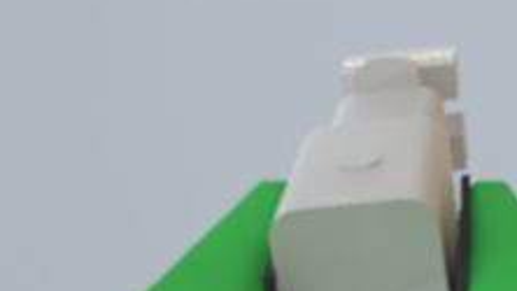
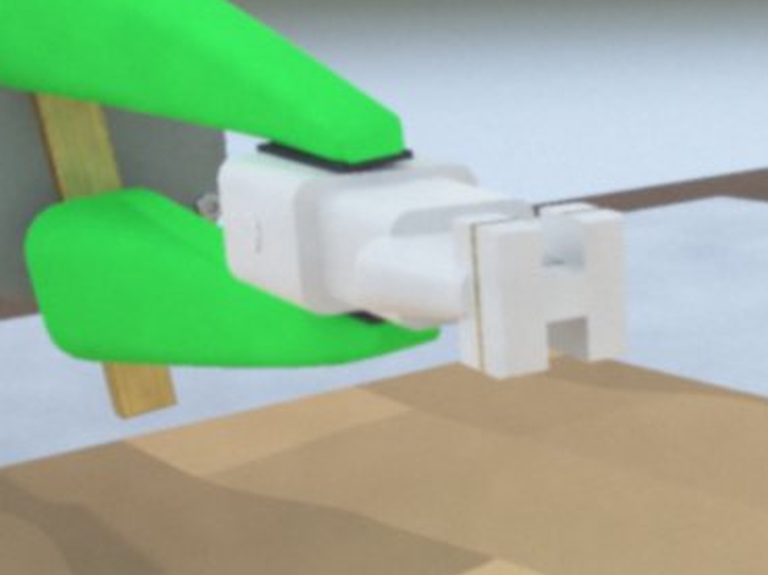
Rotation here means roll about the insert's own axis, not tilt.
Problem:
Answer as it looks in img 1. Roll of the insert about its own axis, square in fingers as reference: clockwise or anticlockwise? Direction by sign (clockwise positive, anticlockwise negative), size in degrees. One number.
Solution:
-7
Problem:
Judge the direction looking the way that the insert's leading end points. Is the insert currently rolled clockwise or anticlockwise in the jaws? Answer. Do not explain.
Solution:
Anticlockwise
